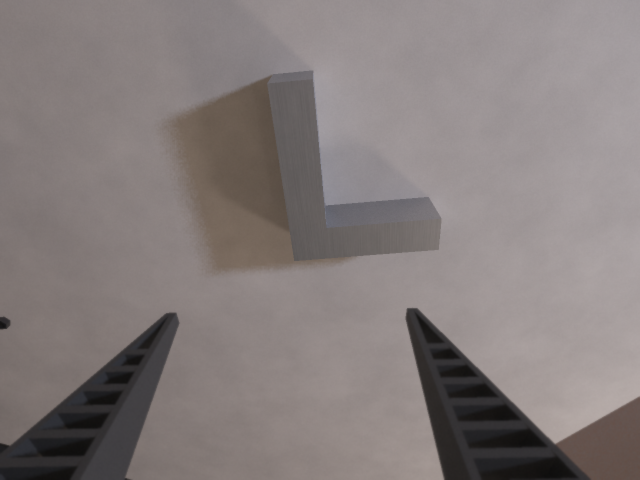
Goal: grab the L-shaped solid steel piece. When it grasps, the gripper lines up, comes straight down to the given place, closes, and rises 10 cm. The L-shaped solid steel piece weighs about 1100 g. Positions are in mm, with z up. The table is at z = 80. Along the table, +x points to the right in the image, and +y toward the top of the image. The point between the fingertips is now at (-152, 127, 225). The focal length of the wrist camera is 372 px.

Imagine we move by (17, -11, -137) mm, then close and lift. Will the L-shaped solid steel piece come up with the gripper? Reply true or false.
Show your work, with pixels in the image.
Open fingertips: (271, 183) and (386, 181)
Their height above the table: 8 mm
Way in: clear.
The fingers overlap it by 24 mm from their tips.
Width at the pads: 23 mm
Once gripped, the pads press on it head-on.
Weight: about 1100 g
Center of mass: (335, 195), 18 mm horizontally from the middle of where it's gripped
The pads can hold that.
Answer: true

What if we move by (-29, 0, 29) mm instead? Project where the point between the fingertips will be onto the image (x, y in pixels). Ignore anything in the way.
(177, 391)

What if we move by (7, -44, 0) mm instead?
(313, 398)

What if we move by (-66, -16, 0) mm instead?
(108, 350)

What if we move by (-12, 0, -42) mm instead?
(269, 246)

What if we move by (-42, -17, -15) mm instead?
(187, 321)

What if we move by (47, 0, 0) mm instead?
(432, 314)

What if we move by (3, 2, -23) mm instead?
(301, 269)

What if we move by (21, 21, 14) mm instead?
(364, 292)
